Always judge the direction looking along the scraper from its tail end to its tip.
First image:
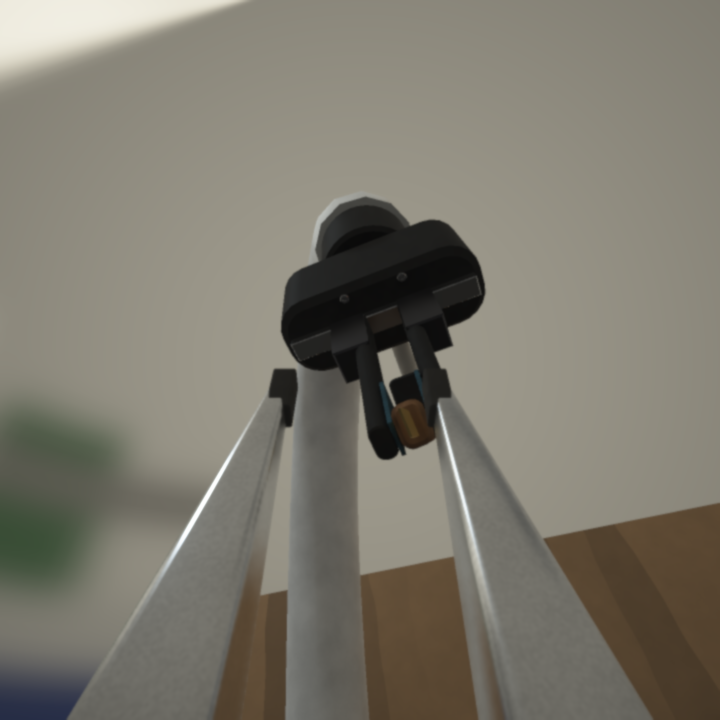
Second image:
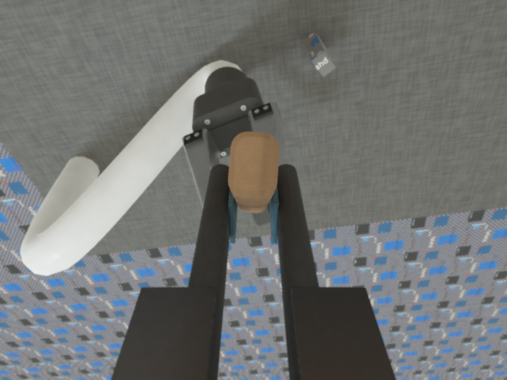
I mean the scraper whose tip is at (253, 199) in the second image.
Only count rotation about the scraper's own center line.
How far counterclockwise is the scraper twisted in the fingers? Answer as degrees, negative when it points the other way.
-4
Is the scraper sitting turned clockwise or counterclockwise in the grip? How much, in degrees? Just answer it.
Clockwise, 4°
